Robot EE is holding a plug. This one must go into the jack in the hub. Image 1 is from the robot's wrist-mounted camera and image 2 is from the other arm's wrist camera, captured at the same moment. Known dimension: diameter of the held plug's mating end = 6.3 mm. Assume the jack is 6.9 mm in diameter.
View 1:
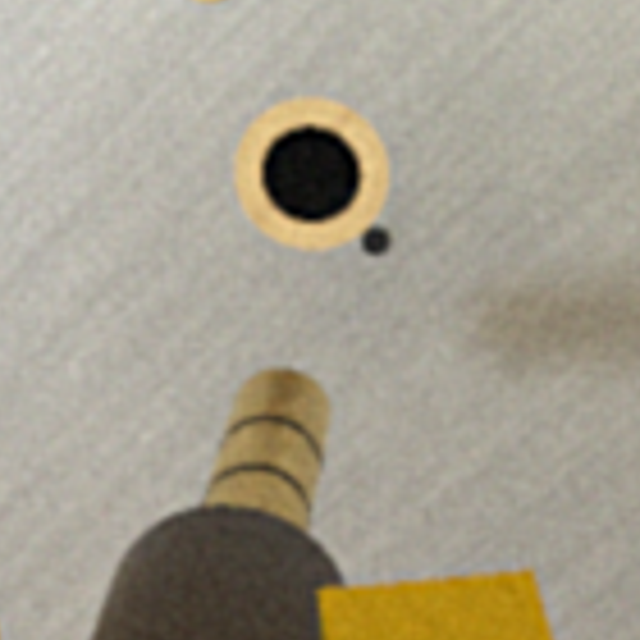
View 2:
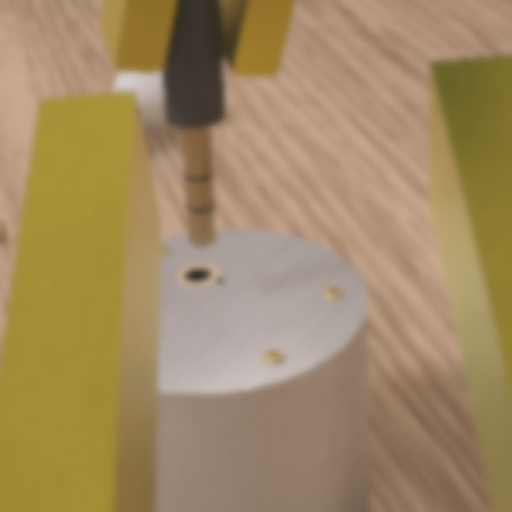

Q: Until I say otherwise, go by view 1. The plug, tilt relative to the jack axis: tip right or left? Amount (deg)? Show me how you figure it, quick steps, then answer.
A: Tip at (283,409)
30 mm back along its center line: (229,617)
If it were straight, that would be at (211,621)
The difference has a component of 15.0 px right
At about 18.82 px/mm, that's 15.0 / 18.82 = 0.8 mm
Its tail end leans asin(0.8 / 30) = 2° that way, so its tip points left
Final answer: left, 2 degrees

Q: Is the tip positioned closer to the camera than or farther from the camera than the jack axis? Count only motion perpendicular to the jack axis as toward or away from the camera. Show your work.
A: View 1: tip at (283,409), jack at (311,174)
View 2: tip at (202,243), jack at (198,275)
Let g be the gap along the axis, d the offset away from view 1's camera, and s the offset to the right in view 1
s ≈ 3.5 mm
In view 1 it looks 14.2 mm out along the axis: 0.31 g + 0.95 d - 0.03 s = 14.2
In view 2 it looks 7.0 mm out along the axis: 0.86 g - 0.5 d - 0.08 s = 7.0
Solving: g = 14.5 mm, d = 10.3 mm
Final answer: farther

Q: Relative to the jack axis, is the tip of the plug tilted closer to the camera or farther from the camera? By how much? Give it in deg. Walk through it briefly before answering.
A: If it were straight, the plug would be seen about 23° from end-on
It's seen about 22° from end-on
Its tail end leans 23 - 22 = 1° closer to the camera, so its tip points farther from the camera
Final answer: farther, 1 degree
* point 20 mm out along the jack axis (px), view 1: (271,273)
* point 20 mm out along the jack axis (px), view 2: (190,199)
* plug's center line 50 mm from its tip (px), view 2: (190,26)
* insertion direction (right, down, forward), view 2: [0.06, 0.93, 0.37]
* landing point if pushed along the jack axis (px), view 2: (208,298)
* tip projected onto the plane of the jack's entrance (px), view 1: (309,329)
